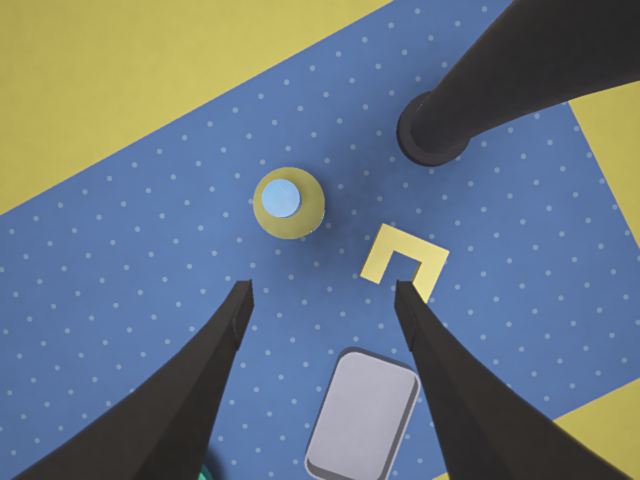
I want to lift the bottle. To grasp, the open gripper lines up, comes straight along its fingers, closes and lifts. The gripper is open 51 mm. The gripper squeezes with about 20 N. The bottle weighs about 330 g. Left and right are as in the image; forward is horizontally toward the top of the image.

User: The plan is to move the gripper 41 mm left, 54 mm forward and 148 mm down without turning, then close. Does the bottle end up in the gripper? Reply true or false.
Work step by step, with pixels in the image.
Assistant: Open fingertips: (243, 190) and (304, 190)
Their height above the table: 151 mm
Way in: clear.
The fingers overlap it by 29 mm from their tips.
Width at the pads: 29 mm
Once gripped, the pads press on it about 25° from head-on.
Weight: about 330 g
Center of mass: (294, 206)
The pads can hold that.
Answer: true
